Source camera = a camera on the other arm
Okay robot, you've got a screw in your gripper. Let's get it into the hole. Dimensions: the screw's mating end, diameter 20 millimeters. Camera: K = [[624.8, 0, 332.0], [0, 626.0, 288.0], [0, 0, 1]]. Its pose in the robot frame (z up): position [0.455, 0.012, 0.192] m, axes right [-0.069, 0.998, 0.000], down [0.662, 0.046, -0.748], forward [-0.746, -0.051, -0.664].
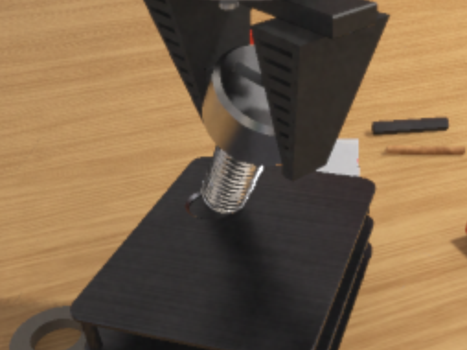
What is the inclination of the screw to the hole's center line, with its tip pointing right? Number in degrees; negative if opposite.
-16

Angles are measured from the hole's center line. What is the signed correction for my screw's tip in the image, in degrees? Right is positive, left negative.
16°

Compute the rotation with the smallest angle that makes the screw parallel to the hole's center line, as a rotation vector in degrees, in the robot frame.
[24, -21, 0]

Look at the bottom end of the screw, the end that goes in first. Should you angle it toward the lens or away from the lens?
toward

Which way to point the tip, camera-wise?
Toward the camera.

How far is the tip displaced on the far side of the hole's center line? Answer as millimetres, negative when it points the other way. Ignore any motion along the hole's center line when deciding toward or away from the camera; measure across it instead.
-2

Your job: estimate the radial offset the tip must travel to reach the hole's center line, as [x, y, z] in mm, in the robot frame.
[-0.2, -5.3, 0.0]

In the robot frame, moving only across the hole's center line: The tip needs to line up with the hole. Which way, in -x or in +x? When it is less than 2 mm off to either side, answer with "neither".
neither

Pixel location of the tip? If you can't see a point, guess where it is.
(223, 194)

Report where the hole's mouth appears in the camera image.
(212, 203)

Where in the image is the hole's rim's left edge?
(188, 206)

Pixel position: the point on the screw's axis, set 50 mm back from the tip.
(253, 124)

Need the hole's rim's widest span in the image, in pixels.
49 px

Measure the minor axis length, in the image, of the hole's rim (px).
27 px

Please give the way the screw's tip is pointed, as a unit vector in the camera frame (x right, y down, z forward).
[-0.37, 0.39, 0.84]

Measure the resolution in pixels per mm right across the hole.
2.3

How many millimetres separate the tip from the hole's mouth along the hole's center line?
5 mm

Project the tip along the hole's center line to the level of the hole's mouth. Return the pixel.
(224, 204)
